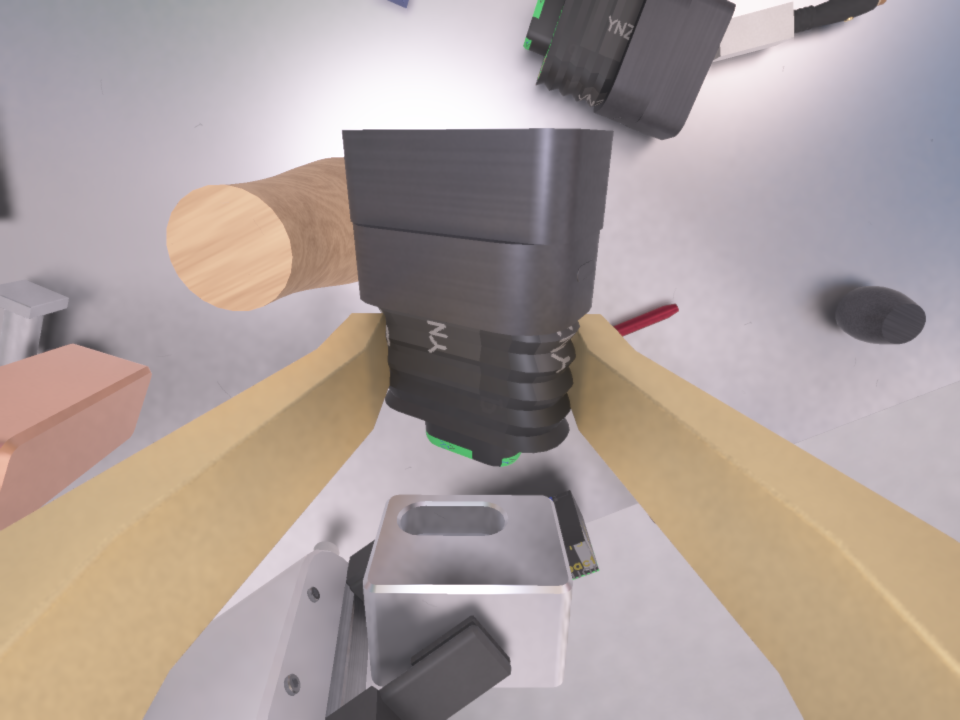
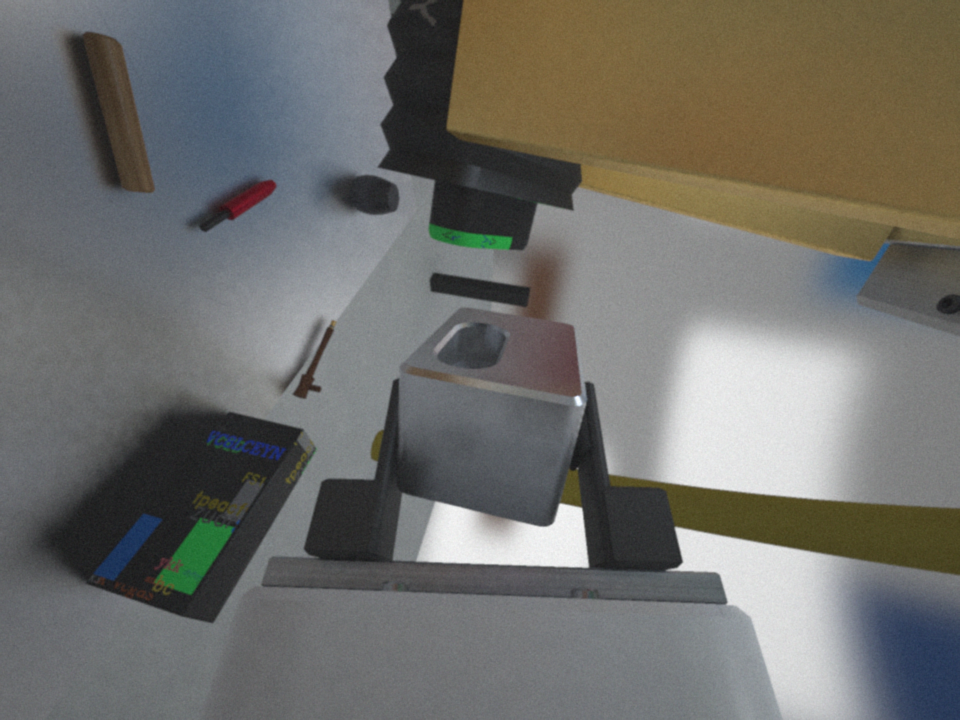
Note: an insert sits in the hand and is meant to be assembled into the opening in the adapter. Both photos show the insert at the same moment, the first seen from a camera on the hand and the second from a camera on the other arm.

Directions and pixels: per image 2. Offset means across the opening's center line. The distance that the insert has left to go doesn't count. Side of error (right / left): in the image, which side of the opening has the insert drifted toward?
Left
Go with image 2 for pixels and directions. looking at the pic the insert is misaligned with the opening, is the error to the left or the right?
to the left
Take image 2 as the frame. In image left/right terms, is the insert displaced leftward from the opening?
Yes
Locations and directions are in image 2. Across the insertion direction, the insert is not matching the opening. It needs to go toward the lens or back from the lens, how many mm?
Toward the lens, 6.3 mm.
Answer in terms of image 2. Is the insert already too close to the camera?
No
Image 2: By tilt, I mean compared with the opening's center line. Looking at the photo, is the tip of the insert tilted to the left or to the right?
To the left.
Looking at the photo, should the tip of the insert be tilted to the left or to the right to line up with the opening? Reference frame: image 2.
To the right.
